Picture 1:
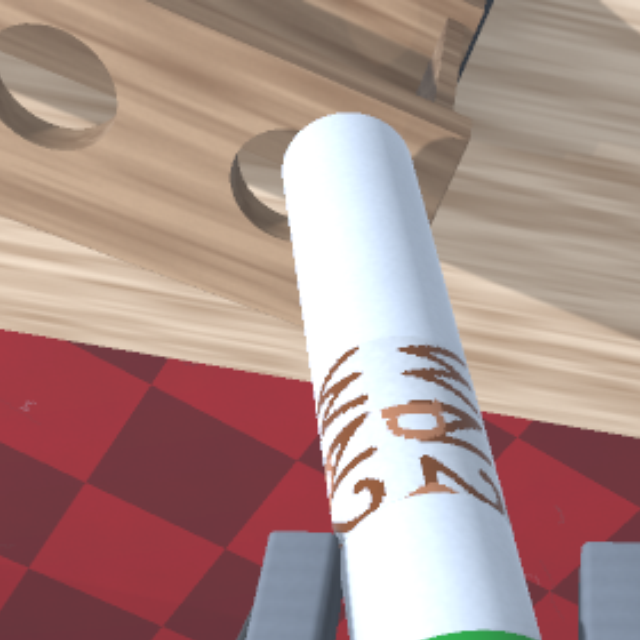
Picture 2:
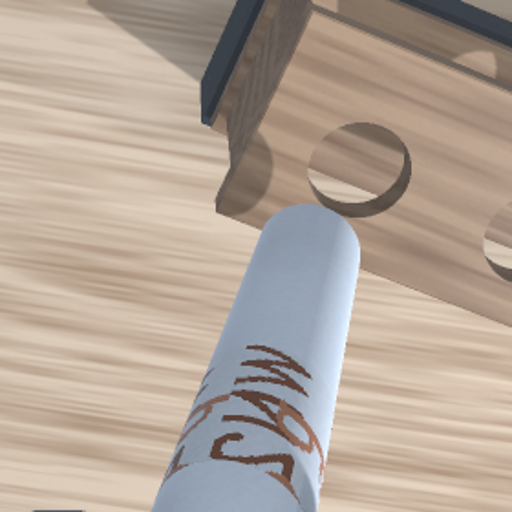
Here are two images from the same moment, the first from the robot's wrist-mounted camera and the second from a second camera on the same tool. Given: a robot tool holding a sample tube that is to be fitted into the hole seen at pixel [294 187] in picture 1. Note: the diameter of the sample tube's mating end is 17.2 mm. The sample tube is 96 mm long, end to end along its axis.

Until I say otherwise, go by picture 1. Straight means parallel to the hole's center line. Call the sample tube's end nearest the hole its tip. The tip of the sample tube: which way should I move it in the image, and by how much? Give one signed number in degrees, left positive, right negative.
-12.8°

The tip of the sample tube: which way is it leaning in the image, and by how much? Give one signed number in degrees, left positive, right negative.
12.8°

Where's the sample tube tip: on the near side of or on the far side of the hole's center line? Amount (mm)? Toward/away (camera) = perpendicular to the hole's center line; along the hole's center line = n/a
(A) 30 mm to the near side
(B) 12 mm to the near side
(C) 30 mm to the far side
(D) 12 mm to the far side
B

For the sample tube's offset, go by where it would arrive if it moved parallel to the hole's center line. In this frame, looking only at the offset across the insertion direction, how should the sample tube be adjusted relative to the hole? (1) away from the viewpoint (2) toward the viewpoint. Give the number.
1
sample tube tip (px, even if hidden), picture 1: (347, 168)
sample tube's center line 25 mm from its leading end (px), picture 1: (370, 278)
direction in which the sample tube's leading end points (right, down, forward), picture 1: [-0.21, -0.72, 0.66]
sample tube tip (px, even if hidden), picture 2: (309, 248)
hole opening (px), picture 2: (359, 170)
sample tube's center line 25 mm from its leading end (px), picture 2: (289, 319)
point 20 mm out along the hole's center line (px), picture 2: (378, 219)
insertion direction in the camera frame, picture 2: [0.02, -0.31, 0.95]
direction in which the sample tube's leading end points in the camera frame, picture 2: [0.25, -0.27, 0.93]
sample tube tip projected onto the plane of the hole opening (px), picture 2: (303, 220)
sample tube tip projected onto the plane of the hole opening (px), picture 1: (357, 128)

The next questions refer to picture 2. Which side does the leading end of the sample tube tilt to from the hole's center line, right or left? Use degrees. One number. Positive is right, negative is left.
11.8

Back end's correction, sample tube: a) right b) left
a

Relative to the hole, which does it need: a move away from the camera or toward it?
toward

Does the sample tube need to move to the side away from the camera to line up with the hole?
No
